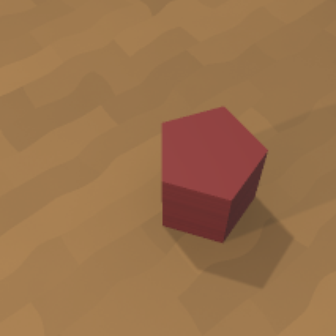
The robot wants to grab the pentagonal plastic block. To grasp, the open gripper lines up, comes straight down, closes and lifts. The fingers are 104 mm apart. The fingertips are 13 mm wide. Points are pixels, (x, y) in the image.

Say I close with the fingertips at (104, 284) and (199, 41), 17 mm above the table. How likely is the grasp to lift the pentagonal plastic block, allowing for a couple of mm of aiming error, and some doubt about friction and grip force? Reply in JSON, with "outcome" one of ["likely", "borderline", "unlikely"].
{"outcome": "borderline"}
